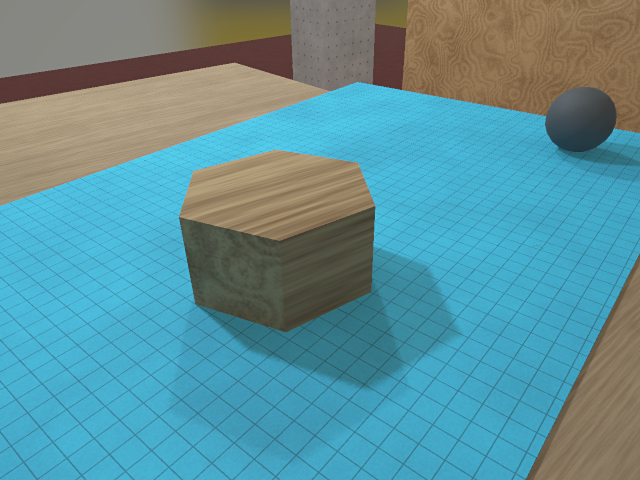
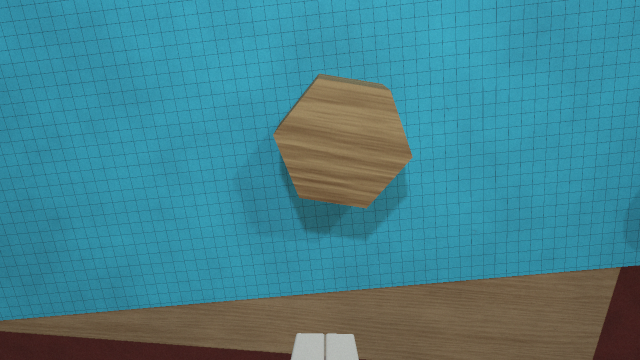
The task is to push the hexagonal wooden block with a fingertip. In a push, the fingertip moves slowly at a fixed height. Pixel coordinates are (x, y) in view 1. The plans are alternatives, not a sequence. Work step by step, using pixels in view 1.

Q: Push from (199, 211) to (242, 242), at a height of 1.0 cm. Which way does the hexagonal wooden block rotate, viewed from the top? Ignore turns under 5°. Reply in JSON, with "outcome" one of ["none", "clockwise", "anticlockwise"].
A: Center of mass: (280, 230)
Looking along the push, its line passes 1.0 cm right of the center of mass.
Pushing on the right turns it counterclockwise.
Answer: {"outcome": "anticlockwise"}

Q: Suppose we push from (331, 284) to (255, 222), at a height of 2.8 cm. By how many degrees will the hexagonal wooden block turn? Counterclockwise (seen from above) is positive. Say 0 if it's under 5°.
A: Center of mass: (280, 230)
Looking along the push, its line passes 1.2 cm left of the center of mass.
Pushing on the left turns it clockwise.
Answer: -13
